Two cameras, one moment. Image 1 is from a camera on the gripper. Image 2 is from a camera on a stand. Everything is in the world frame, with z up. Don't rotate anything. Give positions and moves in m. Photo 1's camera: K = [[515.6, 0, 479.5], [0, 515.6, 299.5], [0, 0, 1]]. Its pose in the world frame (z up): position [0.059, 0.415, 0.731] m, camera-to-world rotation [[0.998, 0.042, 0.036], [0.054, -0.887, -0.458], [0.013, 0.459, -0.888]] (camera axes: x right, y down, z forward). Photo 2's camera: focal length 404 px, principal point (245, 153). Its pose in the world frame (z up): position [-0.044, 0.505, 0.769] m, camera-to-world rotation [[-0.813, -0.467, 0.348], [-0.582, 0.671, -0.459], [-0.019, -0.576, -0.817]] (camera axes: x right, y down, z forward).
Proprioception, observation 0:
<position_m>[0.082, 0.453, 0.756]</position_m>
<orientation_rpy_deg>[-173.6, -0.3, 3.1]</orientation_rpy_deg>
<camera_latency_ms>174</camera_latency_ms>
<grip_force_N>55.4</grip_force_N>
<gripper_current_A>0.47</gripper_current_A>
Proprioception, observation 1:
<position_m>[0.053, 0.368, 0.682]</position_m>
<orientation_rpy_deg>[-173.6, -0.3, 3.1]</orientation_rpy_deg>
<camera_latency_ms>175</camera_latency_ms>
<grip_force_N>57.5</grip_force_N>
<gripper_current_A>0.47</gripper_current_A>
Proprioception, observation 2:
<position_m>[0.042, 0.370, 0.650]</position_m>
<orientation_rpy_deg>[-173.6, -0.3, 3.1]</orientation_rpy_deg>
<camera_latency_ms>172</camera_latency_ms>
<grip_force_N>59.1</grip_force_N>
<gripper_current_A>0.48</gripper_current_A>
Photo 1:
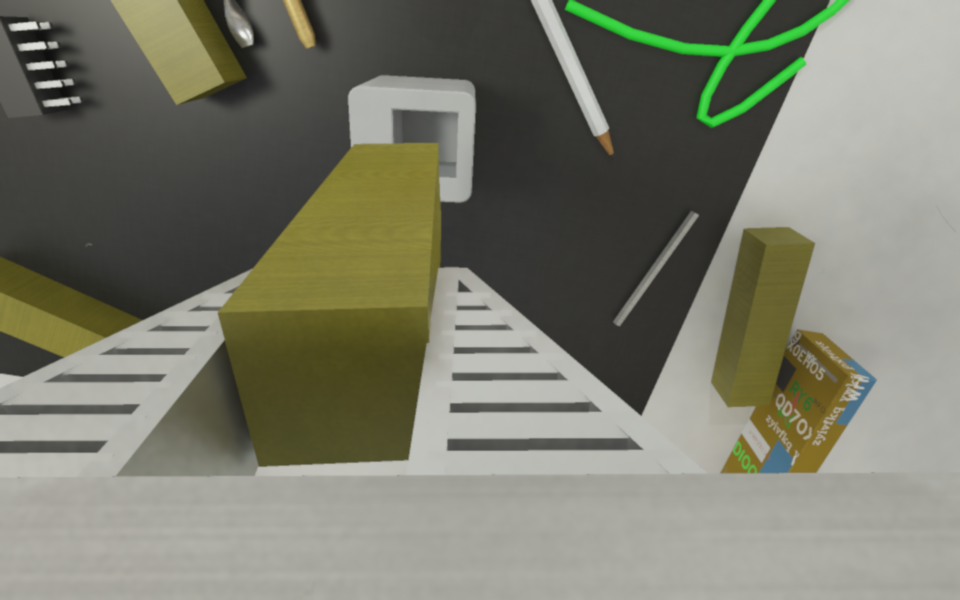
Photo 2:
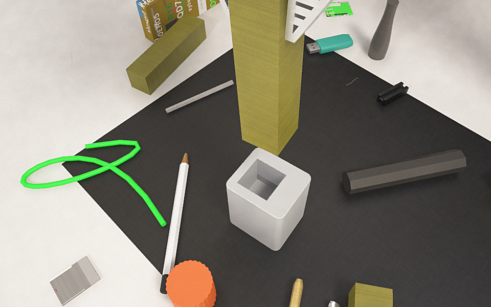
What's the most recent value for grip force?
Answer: 59.1 N

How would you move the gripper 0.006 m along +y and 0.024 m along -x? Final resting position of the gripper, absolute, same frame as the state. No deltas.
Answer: [0.018, 0.376, 0.650]
